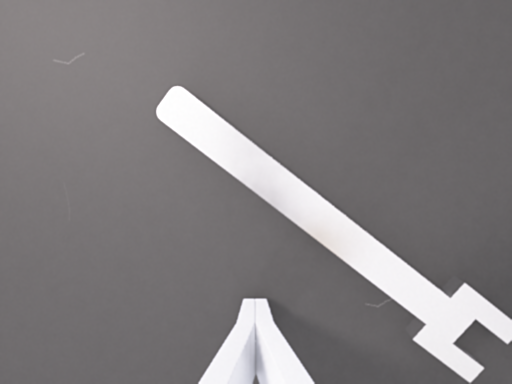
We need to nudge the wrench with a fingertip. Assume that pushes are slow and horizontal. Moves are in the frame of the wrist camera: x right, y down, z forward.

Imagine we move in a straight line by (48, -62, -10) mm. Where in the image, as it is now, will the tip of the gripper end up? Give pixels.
(379, 172)

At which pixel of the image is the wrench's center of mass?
(353, 244)

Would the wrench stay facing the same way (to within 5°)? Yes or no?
No

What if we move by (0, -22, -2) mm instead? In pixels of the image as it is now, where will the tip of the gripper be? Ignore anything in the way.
(255, 271)

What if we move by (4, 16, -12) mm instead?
(265, 376)

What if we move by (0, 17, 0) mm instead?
(255, 362)

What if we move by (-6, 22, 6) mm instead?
(242, 368)
